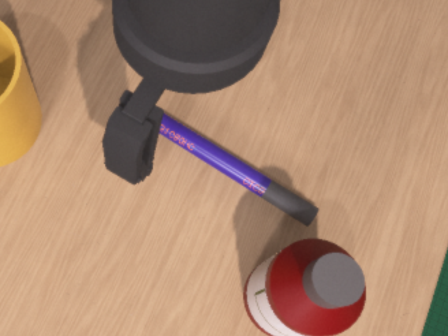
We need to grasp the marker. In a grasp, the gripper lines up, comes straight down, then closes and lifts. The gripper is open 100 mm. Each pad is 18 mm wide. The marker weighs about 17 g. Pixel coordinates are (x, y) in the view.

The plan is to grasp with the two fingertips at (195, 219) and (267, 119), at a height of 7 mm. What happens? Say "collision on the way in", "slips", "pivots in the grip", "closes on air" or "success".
success
